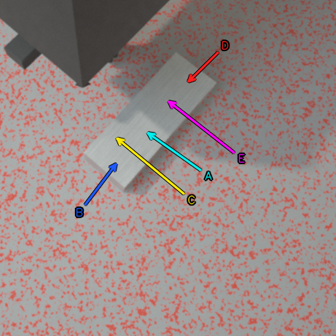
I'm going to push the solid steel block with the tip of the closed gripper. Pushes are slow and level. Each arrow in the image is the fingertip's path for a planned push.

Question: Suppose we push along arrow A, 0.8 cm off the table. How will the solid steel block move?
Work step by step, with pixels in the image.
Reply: The push goes from [200, 169] to [148, 133].
In the image, it goes mostly left.
The center of mass is at [149, 121].
The push's line passes below the center of mass.
Pushing left, below the center of mass, turns it clockwise.
Answer: It slides, and turns clockwise by about 20° (seen from above).
